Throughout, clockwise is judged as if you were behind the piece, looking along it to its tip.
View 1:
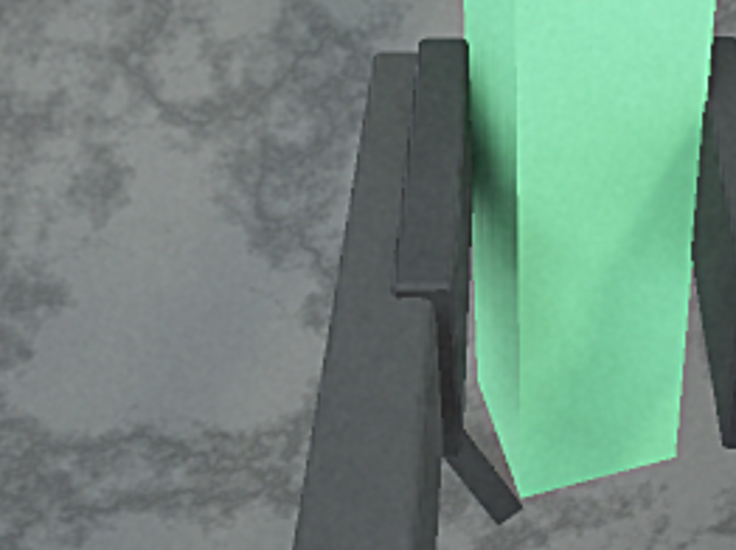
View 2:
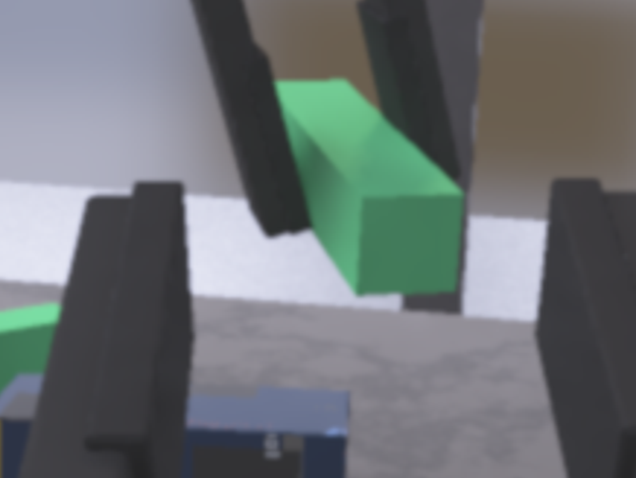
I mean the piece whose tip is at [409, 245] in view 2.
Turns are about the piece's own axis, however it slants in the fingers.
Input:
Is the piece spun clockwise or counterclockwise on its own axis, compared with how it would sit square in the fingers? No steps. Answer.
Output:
counterclockwise
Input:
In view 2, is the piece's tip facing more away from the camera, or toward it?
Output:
toward
